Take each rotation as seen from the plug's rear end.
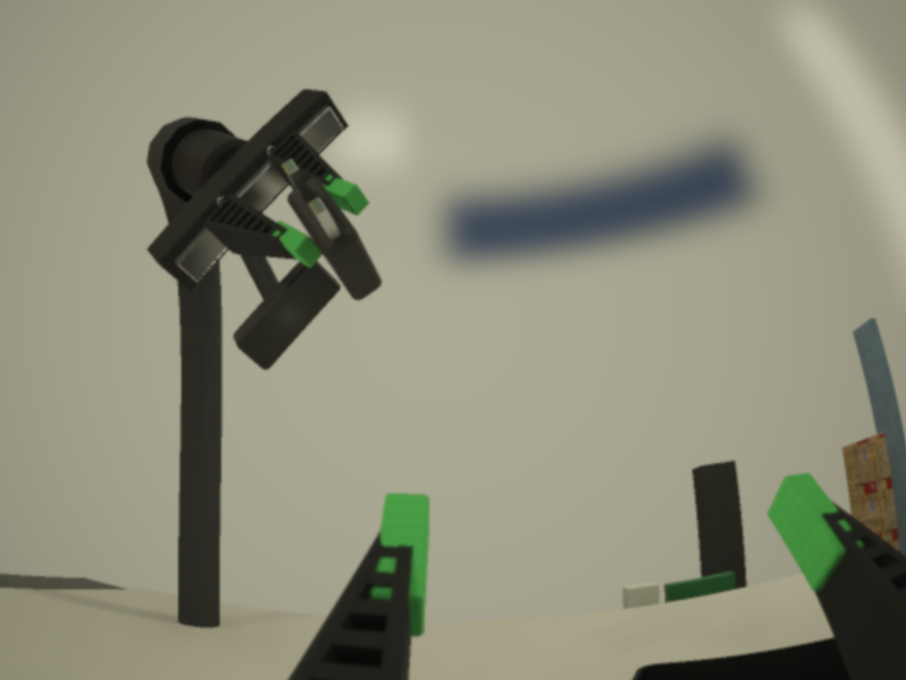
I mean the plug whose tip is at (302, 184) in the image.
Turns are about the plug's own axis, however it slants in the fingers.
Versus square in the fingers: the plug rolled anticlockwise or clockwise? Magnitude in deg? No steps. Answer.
Anticlockwise, 16 degrees
